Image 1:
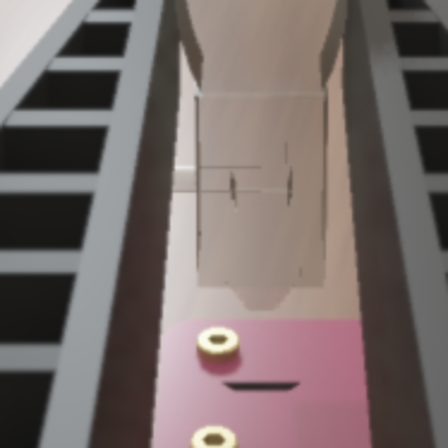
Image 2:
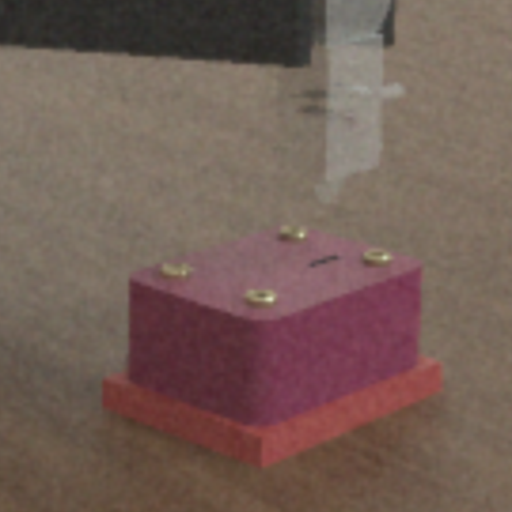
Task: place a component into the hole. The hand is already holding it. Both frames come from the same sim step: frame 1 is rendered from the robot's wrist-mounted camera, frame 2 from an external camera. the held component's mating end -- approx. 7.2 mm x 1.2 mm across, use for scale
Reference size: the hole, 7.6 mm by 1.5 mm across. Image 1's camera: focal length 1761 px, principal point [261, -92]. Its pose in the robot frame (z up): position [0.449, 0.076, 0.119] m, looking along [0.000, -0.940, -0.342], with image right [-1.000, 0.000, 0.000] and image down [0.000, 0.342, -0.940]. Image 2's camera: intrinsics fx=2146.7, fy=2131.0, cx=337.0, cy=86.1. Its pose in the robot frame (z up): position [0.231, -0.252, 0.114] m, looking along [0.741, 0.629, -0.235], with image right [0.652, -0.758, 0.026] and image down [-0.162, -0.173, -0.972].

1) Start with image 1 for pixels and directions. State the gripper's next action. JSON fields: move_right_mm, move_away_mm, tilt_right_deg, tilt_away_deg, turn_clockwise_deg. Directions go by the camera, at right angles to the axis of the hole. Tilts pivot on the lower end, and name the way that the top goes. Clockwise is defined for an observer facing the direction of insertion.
{"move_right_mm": 0.0, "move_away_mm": 0.0, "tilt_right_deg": 0, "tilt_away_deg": 0, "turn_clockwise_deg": 0}
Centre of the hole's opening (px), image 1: [261, 386]
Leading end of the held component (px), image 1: [261, 308]
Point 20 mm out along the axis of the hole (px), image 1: [261, 199]
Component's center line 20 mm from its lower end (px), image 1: [261, 115]
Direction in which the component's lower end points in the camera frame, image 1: [0.00, 0.94, 0.34]
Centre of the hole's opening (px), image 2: [325, 260]
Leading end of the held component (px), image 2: [326, 202]
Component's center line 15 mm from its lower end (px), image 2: [329, 98]
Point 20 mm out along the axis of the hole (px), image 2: [328, 123]
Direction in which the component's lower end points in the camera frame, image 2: [-0.03, 0.97, 0.24]
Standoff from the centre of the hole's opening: 0.85 cm
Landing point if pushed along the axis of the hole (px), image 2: [325, 260]
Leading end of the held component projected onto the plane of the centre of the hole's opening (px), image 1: [261, 386]
